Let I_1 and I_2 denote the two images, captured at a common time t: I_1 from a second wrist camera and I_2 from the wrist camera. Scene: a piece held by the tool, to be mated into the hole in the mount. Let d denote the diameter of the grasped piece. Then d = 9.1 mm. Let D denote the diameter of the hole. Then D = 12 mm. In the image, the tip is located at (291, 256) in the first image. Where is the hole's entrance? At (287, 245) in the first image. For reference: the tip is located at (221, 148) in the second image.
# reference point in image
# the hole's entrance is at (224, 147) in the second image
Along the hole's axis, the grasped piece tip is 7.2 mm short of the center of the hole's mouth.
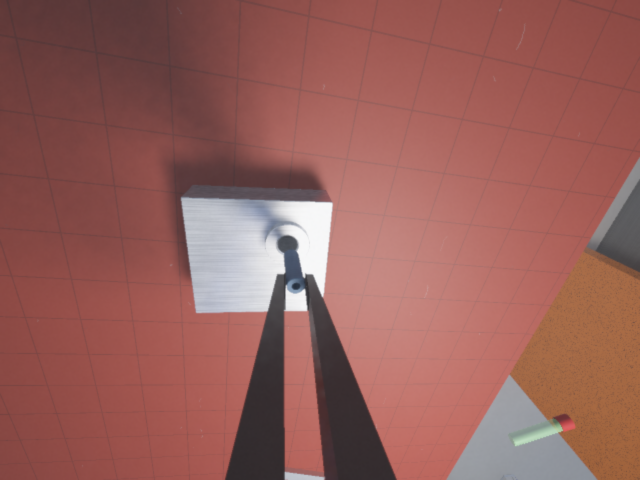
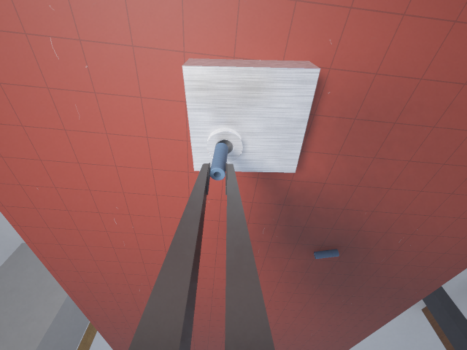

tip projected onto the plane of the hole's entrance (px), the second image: (222, 143)
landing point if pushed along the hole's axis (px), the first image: (290, 250)
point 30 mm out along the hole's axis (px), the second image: (223, 172)
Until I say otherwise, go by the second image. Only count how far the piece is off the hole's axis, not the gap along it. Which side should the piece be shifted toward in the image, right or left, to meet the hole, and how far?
Right, 2.2 mm
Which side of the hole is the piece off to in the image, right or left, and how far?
Left, 2.2 mm
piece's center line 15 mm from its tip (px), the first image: (293, 270)
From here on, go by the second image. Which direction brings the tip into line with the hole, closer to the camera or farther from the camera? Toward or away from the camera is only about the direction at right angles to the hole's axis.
farther
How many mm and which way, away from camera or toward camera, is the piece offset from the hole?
3.2 mm toward the camera.
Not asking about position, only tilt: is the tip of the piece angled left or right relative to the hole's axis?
right
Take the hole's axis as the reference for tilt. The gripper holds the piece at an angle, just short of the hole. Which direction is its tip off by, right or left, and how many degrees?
Right, 2 degrees
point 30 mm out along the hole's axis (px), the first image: (289, 273)
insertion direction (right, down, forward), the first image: [-0.13, -0.43, 0.89]
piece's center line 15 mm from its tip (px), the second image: (219, 160)
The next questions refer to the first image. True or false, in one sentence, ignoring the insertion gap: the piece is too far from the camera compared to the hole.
True, it is too far from the camera.
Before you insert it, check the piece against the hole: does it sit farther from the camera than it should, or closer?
Farther
